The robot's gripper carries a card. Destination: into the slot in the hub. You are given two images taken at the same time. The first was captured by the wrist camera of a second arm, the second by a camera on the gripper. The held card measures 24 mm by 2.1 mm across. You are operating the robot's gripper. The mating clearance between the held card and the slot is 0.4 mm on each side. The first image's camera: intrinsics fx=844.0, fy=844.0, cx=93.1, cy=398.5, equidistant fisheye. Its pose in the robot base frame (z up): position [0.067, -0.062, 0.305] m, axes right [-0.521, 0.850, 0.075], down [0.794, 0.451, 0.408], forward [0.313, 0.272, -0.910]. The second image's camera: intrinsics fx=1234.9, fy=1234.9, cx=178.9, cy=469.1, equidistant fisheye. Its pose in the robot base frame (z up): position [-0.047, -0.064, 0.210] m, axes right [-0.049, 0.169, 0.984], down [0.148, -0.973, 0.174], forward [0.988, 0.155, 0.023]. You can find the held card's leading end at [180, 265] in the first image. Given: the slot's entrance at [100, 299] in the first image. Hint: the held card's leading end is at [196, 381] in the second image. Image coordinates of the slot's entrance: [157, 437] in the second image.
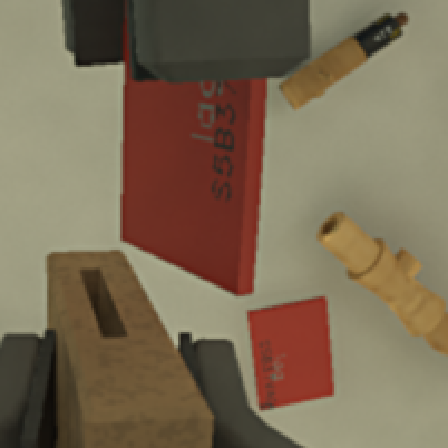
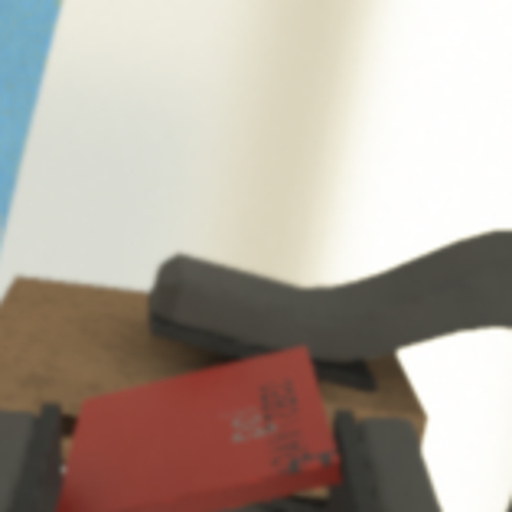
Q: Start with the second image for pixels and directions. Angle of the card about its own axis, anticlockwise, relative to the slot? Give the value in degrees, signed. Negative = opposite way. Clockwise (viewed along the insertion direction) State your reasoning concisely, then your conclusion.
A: Across its leading end, its midline runs from [86, 408] to [307, 354]
Matched to the slot, that would run from [82, 367] to [309, 395]
So it's rolled about 22° anticlockwise
Answer: 22
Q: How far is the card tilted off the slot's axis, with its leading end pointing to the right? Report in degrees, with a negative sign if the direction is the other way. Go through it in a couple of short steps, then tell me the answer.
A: Leading end at [196, 381]
30 mm back along its center line: [196, 496]
If it were straight, that would be at [194, 497]
The difference has a component of 1.8 px to the right
At about 12.2 px/mm, that's 1.8 / 12.2 = 0.1 mm
Its back end leans asin(0.1 / 30) = 0° that way
Answer: 0
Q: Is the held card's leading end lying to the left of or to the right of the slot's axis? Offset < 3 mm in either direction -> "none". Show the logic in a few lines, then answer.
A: Leading end at [196, 381], slot at [157, 437]
Gap along the axis ≈ 4.9 mm
Pushed straight in, it lands at [196, 366]
Its miss has a component of 35.0 px to the right
Scale that way ≈ 9.13 px/mm
Offset = 35.0 / 9.13 = 3.8 mm
Answer: right
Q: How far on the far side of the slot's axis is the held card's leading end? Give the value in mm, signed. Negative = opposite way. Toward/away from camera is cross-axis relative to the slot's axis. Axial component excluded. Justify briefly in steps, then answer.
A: The second image: leading end at [196, 381], slot at [157, 437]
The first image: leading end at [180, 265], slot at [100, 299]
Let g be the gap along the axis, d the offset away from the second image's camera, and s the offset to the right in the second image
s ≈ 3.8 mm
In the second image it looks -6.3 mm out along the axis: 0.36 g + 0.93 d - 0.04 s = -6.3
In the first image it looks 4.0 mm out along the axis: 0.95 g - 0.06 d - 0.32 s = 4.0
Solving: g = 5.0 mm, d = -8.5 mm
Answer: -8.5
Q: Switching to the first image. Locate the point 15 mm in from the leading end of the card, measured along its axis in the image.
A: [186, 135]
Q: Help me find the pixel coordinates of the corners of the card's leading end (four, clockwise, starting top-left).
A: [119, 241], [134, 239], [253, 295], [237, 297]
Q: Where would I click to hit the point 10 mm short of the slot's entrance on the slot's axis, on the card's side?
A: [101, 217]
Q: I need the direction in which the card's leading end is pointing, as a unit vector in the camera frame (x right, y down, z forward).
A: [-0.01, 0.90, 0.44]
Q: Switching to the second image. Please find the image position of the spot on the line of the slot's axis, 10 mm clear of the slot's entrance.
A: [153, 472]
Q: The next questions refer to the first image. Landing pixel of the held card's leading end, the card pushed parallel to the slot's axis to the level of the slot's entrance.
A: [178, 305]
